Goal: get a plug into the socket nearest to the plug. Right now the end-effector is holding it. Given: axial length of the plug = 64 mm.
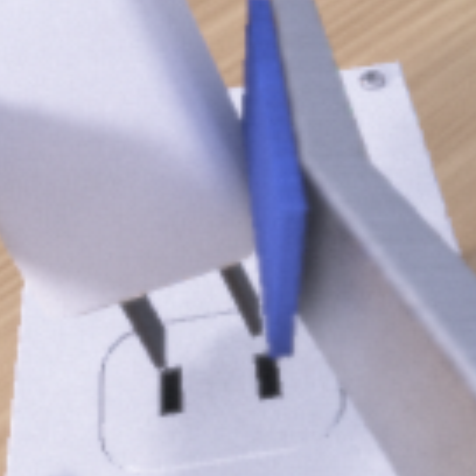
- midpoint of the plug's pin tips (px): (209, 335)
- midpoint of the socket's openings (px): (219, 382)
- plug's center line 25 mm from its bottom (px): (131, 188)
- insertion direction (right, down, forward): [0.14, 0.86, 0.49]
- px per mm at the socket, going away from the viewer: 5.9
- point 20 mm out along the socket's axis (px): (194, 267)
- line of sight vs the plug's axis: 49°
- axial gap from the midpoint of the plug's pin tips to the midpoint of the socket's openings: 10 mm
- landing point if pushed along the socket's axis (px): (220, 388)

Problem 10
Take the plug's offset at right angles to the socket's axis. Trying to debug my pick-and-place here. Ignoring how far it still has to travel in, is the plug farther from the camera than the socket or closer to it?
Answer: Closer

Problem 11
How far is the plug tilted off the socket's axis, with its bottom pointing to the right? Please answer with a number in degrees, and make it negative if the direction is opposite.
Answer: 12

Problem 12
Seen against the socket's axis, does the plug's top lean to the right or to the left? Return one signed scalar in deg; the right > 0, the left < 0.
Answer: -12

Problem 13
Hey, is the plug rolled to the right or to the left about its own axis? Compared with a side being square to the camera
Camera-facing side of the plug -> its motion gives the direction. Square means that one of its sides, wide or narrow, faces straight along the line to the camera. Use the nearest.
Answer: left

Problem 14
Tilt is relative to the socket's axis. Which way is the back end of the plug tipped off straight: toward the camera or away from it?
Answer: The back end is tipped away from the camera.

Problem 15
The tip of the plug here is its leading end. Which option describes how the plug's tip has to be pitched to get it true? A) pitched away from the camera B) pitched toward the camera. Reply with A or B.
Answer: A
